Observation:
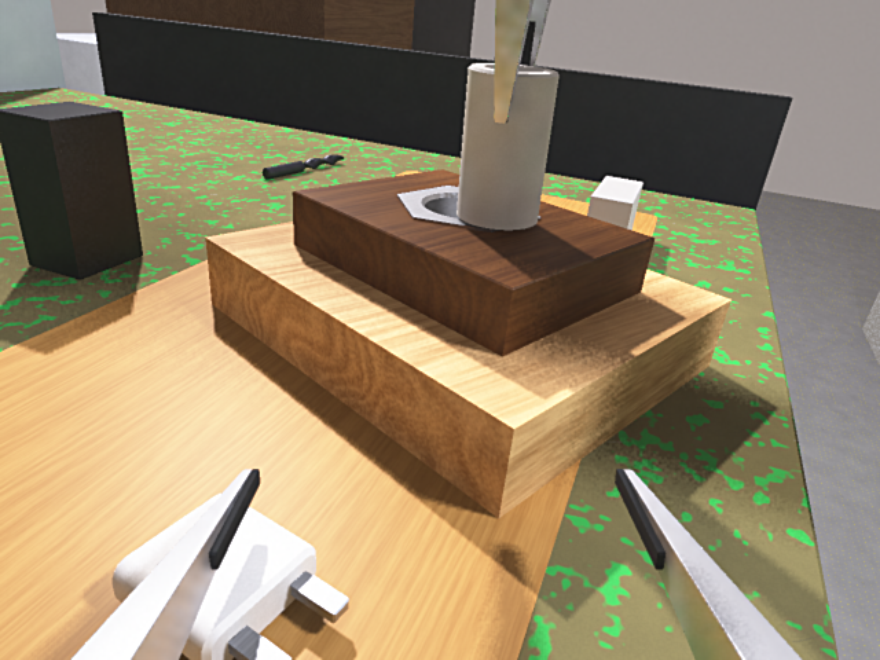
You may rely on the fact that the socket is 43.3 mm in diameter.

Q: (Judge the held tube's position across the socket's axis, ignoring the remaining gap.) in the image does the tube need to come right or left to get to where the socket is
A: left
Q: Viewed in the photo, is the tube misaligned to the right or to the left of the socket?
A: Right
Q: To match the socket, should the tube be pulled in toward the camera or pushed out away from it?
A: Pushed out
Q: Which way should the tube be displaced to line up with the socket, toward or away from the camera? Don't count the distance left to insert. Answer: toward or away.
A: away
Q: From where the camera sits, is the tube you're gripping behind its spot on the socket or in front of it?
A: In front
